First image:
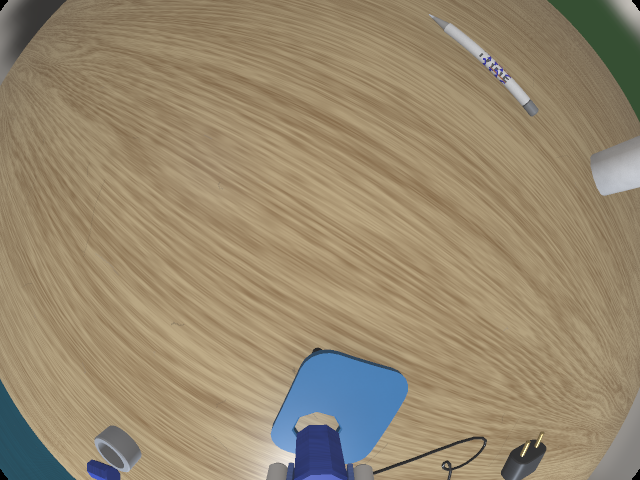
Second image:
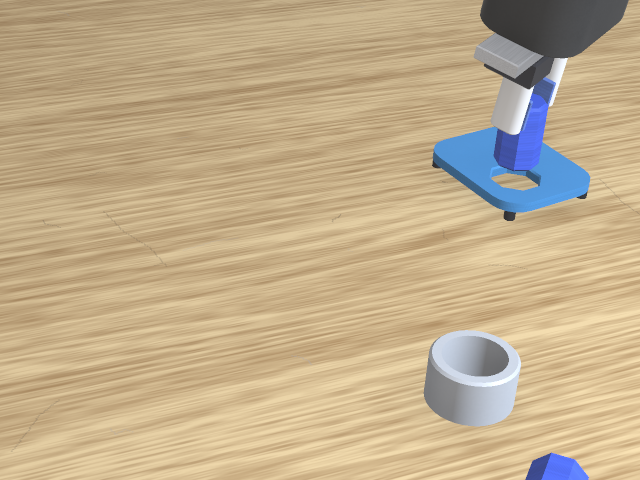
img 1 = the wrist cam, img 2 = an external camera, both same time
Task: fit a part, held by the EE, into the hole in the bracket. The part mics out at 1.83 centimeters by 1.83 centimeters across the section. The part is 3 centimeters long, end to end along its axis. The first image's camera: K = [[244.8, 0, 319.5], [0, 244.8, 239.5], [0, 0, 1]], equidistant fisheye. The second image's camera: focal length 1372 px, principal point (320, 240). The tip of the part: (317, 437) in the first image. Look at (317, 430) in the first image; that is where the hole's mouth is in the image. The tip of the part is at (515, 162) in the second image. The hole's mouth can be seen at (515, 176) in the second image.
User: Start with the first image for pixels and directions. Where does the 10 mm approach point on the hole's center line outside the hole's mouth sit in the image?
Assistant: (318, 443)
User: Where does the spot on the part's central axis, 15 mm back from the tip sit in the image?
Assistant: (319, 460)
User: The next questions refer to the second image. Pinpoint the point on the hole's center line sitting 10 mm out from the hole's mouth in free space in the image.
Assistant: (518, 156)
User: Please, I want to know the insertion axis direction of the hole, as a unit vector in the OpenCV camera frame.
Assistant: [-0.07, 0.84, 0.53]
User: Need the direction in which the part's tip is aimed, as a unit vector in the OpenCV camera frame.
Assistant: [-0.07, 0.84, 0.53]
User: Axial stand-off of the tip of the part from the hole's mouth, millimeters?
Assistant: 7.1 mm
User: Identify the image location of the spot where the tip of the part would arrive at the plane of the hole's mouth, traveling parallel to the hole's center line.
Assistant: (513, 176)
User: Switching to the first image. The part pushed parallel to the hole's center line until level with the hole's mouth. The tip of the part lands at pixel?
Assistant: (316, 428)
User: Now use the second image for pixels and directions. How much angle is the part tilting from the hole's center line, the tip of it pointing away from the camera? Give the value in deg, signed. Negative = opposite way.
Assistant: 0
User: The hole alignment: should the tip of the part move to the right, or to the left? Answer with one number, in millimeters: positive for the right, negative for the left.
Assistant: 0.9
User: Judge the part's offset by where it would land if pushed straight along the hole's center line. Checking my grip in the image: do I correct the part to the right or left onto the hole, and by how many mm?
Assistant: Right, 0.9 mm
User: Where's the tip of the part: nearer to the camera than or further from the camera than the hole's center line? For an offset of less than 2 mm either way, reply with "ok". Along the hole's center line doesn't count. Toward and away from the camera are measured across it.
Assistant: ok
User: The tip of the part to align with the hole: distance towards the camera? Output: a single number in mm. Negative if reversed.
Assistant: 0.3
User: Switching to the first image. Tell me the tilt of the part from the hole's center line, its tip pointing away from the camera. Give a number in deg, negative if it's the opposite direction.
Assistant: 0
